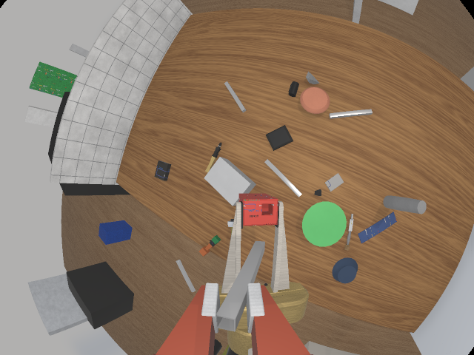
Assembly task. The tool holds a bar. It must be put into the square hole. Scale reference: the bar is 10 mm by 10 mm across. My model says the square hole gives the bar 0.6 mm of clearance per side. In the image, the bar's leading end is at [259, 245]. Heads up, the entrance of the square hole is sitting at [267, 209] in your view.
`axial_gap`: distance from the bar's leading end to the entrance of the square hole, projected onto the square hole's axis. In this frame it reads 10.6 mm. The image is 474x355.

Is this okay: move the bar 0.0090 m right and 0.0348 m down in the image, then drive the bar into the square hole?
No. That move goes the wrong way. Swing the bar's back end 18.6° right, pivoting on its tip. Shift the bar 0.0090 m right and 0.0348 m up in the image. Then push it straight in.

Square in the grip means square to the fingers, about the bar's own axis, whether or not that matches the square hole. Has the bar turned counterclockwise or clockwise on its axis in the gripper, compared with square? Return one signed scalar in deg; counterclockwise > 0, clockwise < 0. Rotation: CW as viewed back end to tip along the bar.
+0.1
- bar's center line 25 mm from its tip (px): [255, 256]
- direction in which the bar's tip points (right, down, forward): [0.28, -0.04, 0.96]
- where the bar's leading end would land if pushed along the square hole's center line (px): [258, 242]
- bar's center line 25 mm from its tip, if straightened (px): [265, 256]
